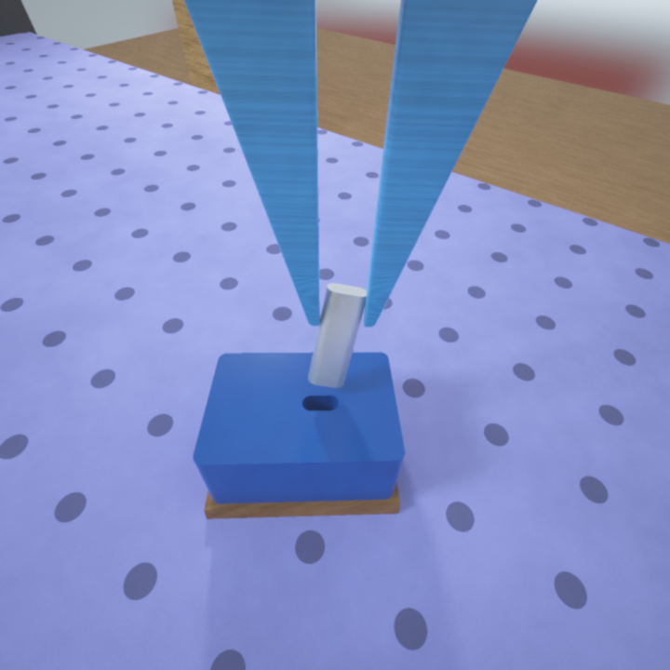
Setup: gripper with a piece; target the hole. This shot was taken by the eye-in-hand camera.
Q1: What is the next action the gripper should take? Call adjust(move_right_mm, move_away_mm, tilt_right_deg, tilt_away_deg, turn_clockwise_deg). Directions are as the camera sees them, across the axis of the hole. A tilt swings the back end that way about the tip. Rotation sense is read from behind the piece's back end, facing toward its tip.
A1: adjust(-2.5, -6.3, -10, -12, -2)

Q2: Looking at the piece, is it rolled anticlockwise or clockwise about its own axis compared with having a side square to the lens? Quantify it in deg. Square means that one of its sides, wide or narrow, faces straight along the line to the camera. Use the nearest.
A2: Anticlockwise, 8.5 degrees

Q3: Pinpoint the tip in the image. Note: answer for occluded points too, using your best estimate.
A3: (325, 380)

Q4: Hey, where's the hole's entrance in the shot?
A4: (320, 402)

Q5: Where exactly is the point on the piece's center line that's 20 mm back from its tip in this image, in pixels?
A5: (334, 344)

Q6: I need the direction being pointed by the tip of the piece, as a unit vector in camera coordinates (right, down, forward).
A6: [-0.20, 0.83, 0.51]

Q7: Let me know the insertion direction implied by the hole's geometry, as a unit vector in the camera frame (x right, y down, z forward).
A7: [-0.03, 0.72, 0.69]

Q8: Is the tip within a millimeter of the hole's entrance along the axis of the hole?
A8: No

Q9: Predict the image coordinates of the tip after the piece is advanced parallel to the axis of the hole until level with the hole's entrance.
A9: (325, 391)

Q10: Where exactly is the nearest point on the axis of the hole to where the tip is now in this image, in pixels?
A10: (320, 391)

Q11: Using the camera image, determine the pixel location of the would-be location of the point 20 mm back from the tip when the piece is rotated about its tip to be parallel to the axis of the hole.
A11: (326, 350)
